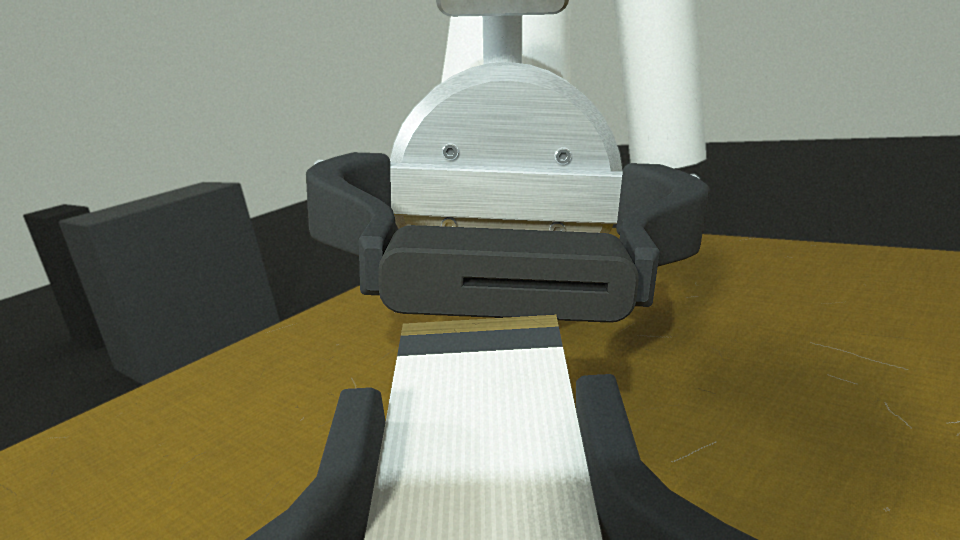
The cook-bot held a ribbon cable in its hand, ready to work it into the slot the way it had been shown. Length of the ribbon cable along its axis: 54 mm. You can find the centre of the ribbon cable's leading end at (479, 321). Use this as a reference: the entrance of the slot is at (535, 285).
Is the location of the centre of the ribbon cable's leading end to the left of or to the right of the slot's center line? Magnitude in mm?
left, 10.8 mm
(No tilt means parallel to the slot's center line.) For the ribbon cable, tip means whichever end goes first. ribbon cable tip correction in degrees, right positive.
2
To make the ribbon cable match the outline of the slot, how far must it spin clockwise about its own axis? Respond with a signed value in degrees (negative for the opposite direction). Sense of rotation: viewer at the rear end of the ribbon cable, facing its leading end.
+6
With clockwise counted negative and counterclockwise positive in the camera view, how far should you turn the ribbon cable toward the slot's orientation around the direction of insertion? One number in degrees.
-6°
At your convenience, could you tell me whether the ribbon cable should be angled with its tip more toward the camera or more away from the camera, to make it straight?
Away
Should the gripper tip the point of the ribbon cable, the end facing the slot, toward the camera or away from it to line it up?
Away from it
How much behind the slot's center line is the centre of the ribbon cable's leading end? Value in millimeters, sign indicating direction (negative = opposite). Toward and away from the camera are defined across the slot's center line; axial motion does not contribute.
+2.1
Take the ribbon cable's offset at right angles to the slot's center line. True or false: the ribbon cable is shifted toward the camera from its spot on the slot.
False
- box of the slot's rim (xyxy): [462, 277, 608, 292]
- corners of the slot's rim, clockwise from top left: (463, 277), (608, 283), (607, 292), (462, 286)
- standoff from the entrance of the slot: 12.0 mm
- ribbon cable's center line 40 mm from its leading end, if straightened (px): (470, 456)
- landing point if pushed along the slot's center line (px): (481, 296)
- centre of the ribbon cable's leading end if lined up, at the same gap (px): (538, 309)
